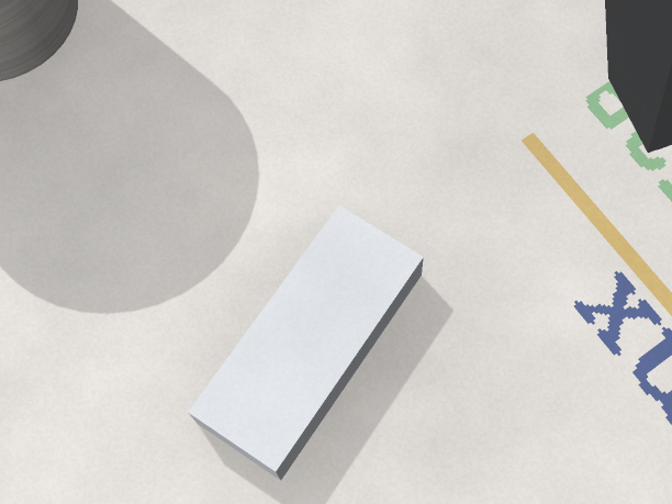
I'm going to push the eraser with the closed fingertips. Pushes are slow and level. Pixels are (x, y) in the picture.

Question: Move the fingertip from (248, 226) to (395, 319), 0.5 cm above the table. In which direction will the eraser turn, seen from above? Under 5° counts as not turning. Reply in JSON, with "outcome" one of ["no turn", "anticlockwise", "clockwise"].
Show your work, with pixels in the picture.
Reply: In the picture, it goes mostly right.
The center of mass is at (310, 340).
The push's line passes above the center of mass.
Pushing right, above the center of mass, turns it clockwise.
Answer: {"outcome": "clockwise"}
